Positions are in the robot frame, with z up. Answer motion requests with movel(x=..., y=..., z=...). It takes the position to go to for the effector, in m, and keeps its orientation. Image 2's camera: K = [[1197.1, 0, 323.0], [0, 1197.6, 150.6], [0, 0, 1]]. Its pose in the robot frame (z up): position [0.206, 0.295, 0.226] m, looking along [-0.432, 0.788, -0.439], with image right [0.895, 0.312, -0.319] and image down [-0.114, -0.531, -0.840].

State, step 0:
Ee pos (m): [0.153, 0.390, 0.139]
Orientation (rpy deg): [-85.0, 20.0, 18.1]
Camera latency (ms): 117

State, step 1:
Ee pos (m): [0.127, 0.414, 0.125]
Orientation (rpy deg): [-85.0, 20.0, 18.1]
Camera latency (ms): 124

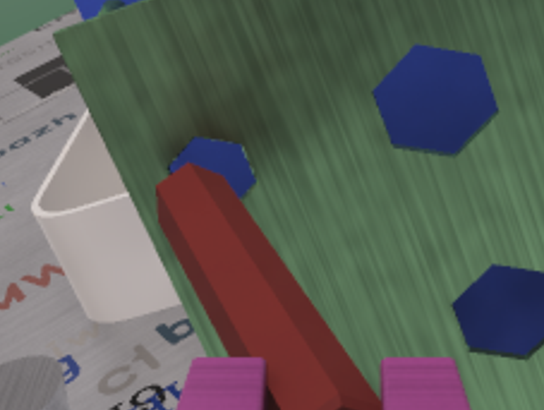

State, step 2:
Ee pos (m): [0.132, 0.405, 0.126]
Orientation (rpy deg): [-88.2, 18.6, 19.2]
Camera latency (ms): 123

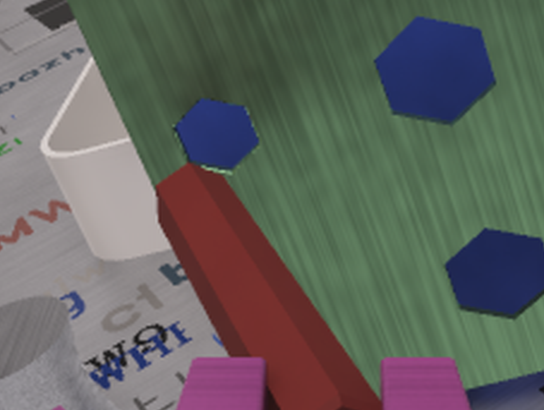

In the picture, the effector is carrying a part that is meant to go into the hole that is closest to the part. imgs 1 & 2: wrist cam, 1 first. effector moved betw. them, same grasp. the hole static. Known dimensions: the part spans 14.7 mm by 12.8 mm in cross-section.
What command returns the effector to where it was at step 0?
movel(x=0.153, y=0.390, z=0.139)
